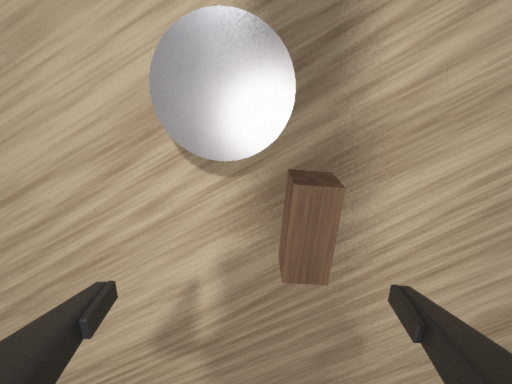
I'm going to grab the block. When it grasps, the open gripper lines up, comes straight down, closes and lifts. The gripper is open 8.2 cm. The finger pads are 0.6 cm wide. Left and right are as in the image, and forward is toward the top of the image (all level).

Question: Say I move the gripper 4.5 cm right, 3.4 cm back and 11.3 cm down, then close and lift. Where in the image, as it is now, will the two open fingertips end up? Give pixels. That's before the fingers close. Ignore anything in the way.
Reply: [261, 225] and [378, 227]

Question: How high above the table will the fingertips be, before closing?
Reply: 3.0 cm

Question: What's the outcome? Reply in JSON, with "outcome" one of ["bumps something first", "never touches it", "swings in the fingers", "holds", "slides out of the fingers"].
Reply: {"outcome": "holds"}

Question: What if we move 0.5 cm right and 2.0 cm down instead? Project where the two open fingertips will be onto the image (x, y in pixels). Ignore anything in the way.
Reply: [155, 253] and [379, 256]
